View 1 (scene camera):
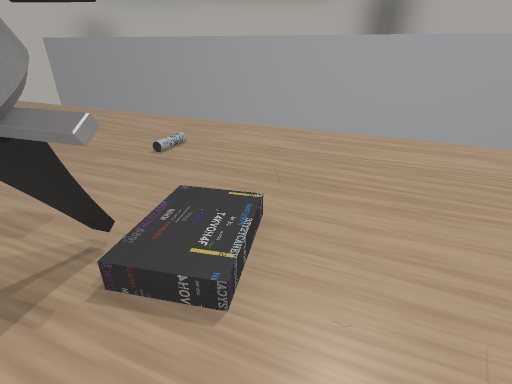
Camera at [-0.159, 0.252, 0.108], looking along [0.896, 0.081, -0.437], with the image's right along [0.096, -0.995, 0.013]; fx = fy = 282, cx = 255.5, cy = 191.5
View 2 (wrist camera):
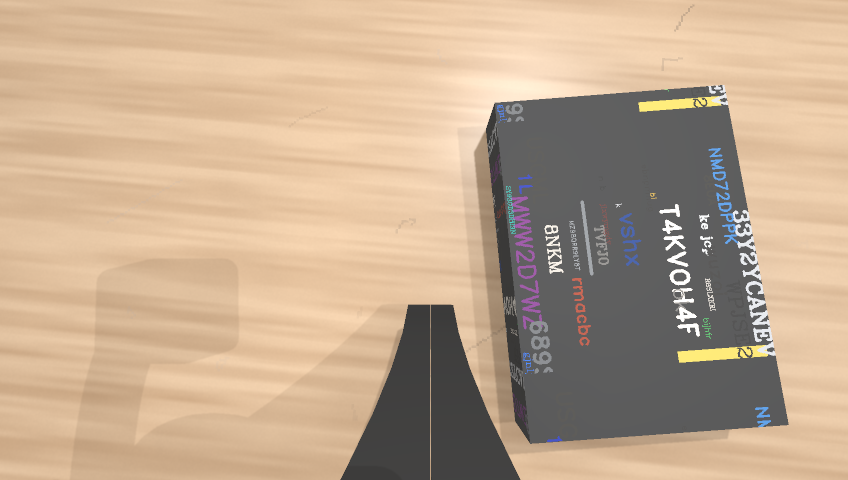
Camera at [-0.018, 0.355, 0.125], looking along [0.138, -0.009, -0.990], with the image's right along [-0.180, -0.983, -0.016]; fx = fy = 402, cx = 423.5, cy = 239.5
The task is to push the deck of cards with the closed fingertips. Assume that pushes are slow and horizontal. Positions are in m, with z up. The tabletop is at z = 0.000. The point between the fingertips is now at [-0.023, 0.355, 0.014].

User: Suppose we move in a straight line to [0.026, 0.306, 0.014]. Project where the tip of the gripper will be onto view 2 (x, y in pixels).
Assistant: [564, 113]

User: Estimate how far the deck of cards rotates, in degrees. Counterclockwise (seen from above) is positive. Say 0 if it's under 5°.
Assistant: -26
